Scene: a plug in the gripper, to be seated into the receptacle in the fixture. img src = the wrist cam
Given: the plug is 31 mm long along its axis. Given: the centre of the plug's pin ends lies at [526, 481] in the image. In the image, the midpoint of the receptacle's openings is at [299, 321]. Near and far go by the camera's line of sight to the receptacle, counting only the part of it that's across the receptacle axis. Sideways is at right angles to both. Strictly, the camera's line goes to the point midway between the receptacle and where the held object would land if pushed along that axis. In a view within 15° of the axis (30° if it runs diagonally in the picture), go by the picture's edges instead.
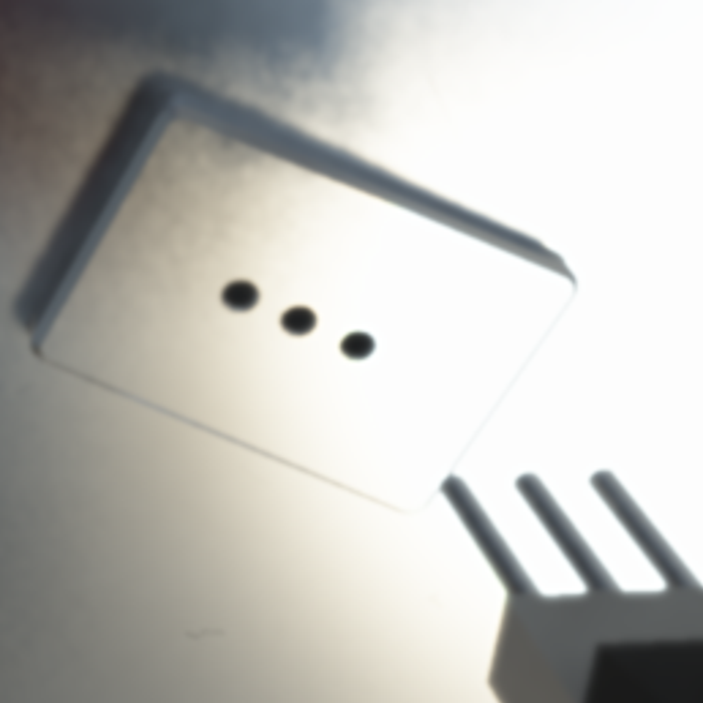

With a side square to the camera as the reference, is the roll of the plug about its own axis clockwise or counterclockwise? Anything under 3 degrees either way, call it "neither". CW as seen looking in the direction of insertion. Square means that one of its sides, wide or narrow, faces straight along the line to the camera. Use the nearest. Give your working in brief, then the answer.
Across its leading end, its midline runs from [438, 485] to [614, 478]
Square to the camera, that would run from [447, 524] to [607, 437]
So it's rolled about 36° clockwise
Final answer: Clockwise

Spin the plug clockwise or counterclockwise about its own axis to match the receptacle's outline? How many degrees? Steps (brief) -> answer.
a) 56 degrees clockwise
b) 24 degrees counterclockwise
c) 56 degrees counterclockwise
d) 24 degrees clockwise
Across its leading end, its midline runs from [438, 485] to [614, 478]
Matched to the receptacle, that would run from [451, 456] to [600, 506]
So it's rolled about 24° counterclockwise
Final answer: d

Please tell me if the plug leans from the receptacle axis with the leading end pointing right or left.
Left

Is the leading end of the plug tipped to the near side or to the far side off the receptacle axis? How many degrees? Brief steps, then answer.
If it were straight, the plug would be seen about 39° from end-on
It's seen about 47° from end-on
Its tail end leans 47 - 39 = 8° to the far side, so its leading end points to the near side
Final answer: 8 degrees to the near side

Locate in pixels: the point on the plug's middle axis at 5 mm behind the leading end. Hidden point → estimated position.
[603, 587]

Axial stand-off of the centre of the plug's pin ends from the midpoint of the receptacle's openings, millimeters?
10.3 mm

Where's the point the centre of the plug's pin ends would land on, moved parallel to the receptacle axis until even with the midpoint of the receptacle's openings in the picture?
[437, 323]

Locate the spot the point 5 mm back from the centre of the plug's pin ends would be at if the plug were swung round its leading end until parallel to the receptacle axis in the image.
[581, 577]
